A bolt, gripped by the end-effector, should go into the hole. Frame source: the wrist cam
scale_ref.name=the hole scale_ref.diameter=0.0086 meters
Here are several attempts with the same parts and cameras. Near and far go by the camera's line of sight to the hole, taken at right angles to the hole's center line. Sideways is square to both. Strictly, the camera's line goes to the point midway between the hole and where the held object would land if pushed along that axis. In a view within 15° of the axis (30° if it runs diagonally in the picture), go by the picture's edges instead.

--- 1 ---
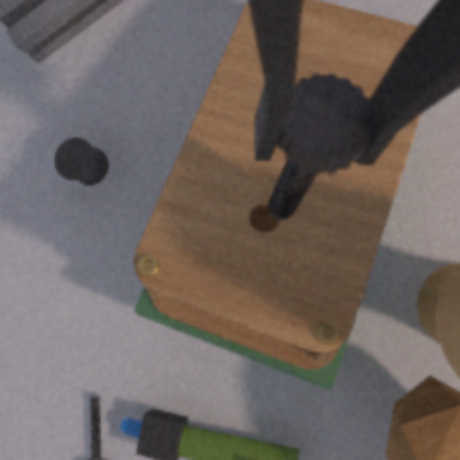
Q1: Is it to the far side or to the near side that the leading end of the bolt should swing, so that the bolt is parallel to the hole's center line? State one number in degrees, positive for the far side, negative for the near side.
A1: -1
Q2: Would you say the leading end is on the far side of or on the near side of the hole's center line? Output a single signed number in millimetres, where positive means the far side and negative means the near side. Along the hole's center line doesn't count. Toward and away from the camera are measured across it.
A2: 2
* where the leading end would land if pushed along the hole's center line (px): (281, 210)

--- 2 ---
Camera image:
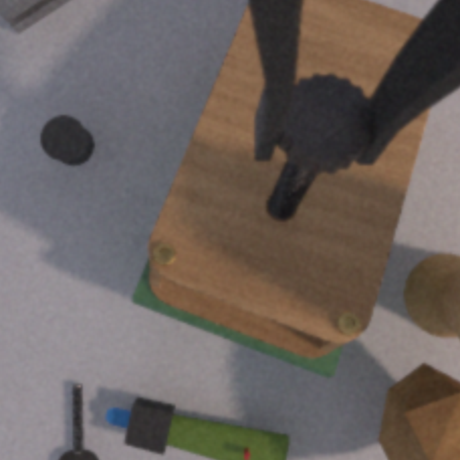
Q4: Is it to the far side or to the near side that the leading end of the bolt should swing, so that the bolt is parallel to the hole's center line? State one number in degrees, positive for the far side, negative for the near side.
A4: 0
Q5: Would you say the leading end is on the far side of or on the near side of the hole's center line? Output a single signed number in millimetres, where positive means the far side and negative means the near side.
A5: 0
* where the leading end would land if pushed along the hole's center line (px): (281, 206)

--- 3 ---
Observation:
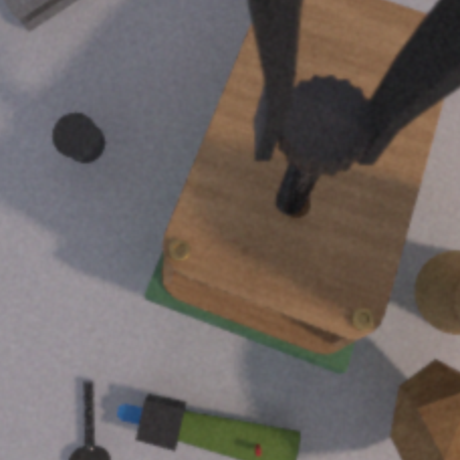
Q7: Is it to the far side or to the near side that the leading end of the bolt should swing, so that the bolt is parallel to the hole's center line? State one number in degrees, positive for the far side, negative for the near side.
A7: -3
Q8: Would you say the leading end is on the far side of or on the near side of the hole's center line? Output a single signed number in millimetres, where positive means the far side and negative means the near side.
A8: -1
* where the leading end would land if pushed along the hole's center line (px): (289, 202)

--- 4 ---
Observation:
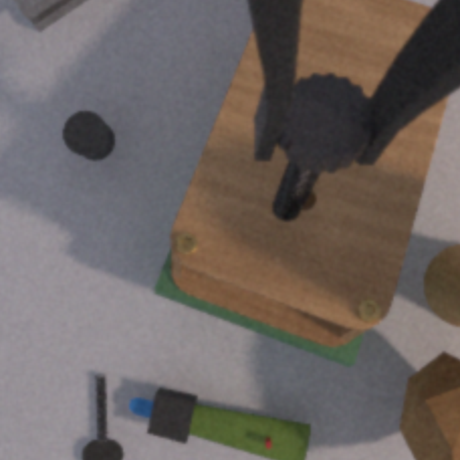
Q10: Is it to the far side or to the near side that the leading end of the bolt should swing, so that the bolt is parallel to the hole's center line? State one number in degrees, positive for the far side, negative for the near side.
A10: 1
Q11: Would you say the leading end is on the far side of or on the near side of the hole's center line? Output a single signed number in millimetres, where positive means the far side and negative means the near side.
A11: -6
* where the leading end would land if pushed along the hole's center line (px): (285, 210)

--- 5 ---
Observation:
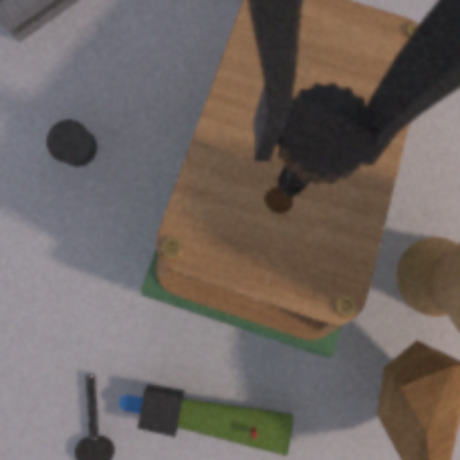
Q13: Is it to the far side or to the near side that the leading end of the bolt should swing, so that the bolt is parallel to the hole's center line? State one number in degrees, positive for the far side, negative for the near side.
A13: -10
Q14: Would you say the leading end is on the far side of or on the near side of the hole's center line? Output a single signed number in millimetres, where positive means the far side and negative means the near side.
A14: 1
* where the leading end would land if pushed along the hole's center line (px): (283, 196)

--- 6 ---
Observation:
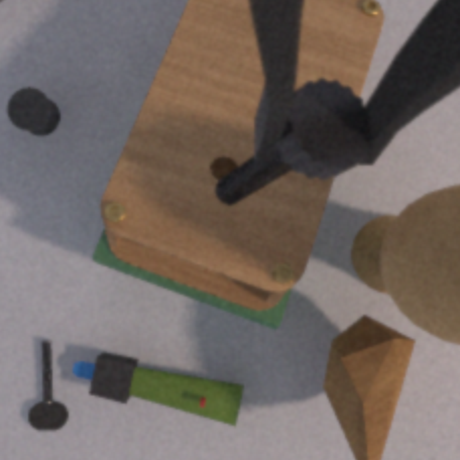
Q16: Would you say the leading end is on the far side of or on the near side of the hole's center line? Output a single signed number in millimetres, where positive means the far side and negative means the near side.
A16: -11
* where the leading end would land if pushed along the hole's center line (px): (223, 206)

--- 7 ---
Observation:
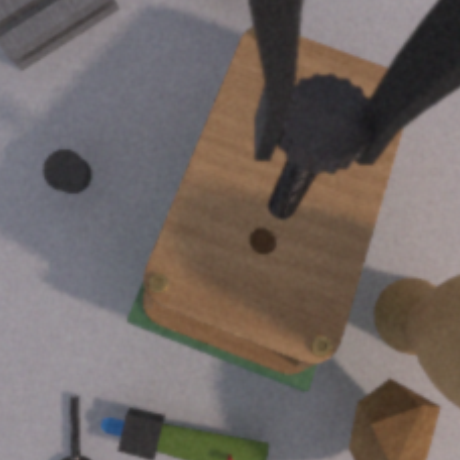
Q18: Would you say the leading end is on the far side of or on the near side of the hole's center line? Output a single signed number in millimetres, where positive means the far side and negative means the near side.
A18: 3
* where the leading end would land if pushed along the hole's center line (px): (265, 233)

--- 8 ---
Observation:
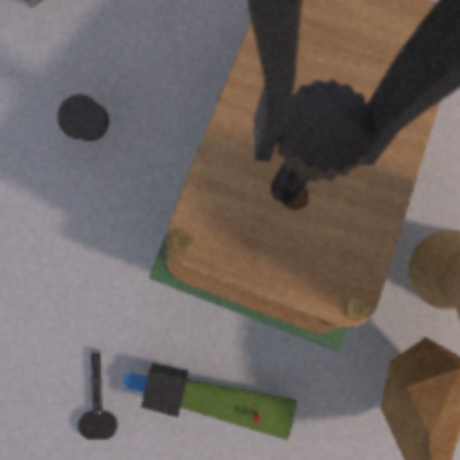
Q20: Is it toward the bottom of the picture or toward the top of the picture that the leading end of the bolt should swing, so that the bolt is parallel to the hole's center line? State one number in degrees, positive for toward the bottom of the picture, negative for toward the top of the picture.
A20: 1
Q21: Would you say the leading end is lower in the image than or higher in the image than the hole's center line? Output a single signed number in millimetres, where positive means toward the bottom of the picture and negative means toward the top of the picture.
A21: 0
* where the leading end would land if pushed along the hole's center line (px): (280, 194)
